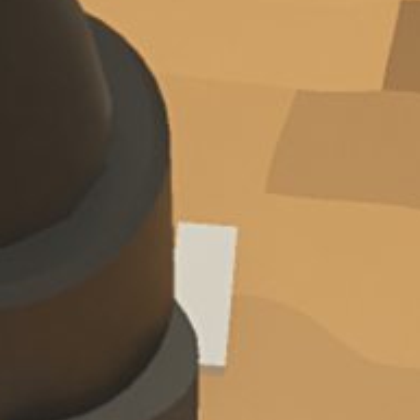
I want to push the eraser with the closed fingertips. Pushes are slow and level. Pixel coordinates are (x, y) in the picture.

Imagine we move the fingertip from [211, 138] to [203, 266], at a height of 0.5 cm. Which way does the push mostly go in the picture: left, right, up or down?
down

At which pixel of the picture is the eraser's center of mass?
[201, 298]

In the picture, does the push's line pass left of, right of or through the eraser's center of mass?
Through it

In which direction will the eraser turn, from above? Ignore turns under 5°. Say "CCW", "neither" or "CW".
neither
